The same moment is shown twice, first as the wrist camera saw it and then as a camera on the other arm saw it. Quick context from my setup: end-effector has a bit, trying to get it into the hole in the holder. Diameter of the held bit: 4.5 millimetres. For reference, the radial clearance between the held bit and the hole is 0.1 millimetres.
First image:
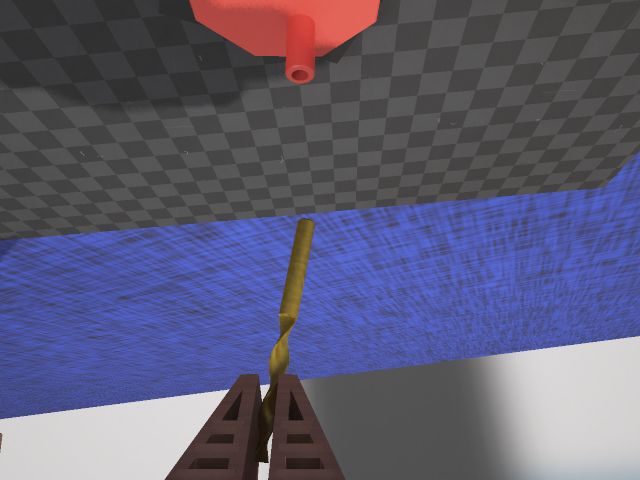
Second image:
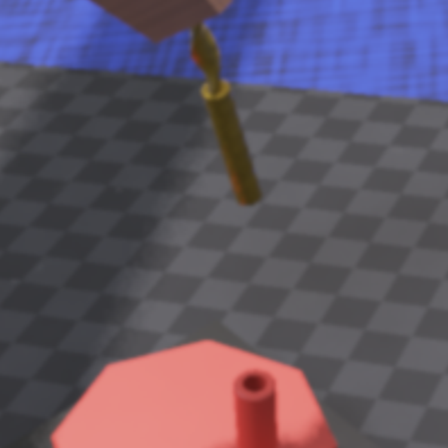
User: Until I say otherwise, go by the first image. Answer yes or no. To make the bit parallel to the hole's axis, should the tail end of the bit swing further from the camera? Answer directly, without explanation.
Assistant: Yes
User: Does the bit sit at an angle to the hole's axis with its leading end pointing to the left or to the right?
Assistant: Right
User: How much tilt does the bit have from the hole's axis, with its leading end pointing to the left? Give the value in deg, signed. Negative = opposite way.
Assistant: -10
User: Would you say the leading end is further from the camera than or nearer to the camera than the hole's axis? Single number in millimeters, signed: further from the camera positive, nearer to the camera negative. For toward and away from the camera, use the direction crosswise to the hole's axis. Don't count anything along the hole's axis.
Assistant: -0.4
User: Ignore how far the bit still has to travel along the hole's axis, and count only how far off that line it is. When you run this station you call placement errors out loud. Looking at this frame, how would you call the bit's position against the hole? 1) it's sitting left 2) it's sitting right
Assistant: 2
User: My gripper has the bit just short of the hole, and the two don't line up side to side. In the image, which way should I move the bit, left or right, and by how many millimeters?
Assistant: Left, 2.2 mm
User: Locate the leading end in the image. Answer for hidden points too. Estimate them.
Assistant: [306, 221]
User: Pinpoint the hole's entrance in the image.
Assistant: [300, 75]
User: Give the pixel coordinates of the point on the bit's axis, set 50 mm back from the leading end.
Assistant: [265, 431]
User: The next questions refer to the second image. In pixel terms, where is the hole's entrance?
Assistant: [254, 383]
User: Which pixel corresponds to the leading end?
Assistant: [249, 198]
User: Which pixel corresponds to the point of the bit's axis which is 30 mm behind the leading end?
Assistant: [207, 63]
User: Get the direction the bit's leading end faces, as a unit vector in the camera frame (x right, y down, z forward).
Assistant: [0.13, 0.61, 0.78]
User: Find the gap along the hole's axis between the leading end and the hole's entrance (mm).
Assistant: 43.0 mm
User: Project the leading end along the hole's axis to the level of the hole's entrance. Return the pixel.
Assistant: [258, 374]
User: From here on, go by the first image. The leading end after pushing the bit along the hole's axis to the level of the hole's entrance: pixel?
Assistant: [308, 74]
